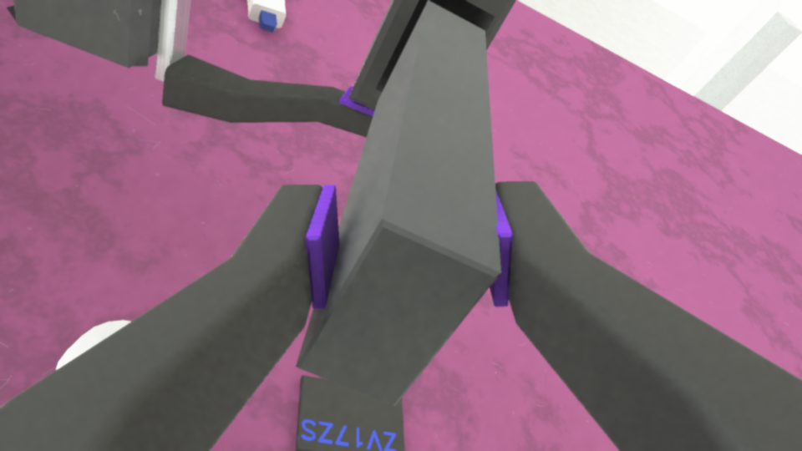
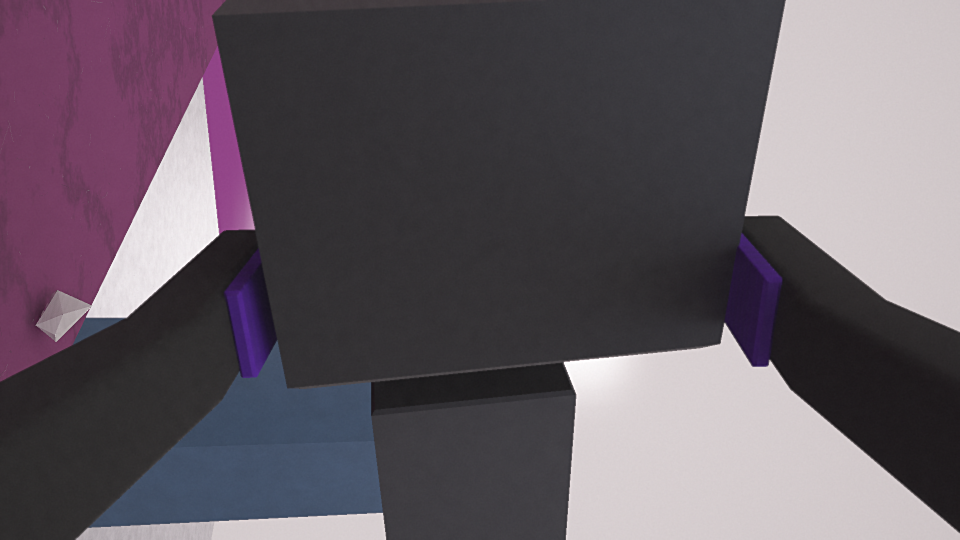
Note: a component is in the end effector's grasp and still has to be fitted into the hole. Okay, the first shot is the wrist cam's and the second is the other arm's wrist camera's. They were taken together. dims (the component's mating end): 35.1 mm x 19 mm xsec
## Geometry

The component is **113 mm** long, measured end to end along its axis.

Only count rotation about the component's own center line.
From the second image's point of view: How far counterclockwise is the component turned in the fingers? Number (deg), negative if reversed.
27.1
